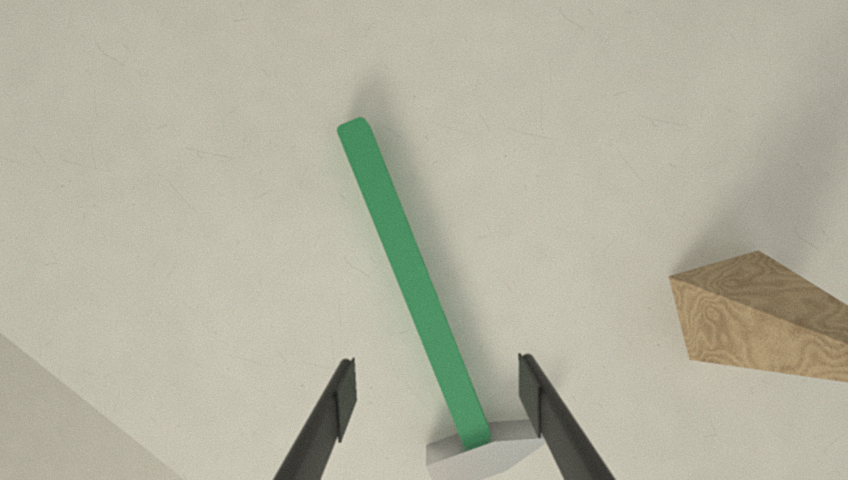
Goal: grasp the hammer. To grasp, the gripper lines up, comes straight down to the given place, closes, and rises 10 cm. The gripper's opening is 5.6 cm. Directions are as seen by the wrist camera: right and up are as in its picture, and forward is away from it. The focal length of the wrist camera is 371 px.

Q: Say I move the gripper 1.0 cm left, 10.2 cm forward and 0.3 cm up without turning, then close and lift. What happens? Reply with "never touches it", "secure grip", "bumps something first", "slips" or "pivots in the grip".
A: never touches it

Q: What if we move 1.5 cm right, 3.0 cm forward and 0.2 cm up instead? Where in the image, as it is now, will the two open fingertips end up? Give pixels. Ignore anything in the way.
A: (403, 348) and (535, 344)

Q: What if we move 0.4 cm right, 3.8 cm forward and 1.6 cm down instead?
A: (381, 382) and (505, 378)

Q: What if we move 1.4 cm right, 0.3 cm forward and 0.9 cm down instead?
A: (398, 401) and (556, 398)
